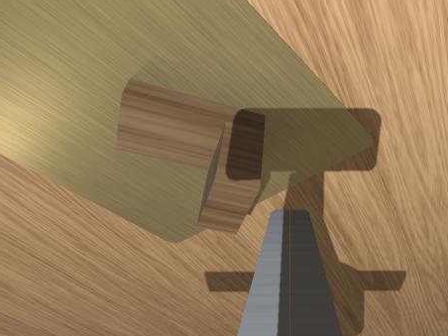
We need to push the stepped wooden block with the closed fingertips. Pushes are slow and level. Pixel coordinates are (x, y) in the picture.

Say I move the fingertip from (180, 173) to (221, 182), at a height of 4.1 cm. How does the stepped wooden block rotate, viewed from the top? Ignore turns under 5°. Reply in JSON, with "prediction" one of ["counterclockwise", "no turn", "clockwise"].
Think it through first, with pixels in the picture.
In the picture, it goes mostly right.
The center of mass is at (208, 152). Projected to the push's height, it's at (203, 177).
The push's line passes through the center of mass.
Pushing right, through the center of mass, slides it with almost no turn.
Answer: {"prediction": "no turn"}
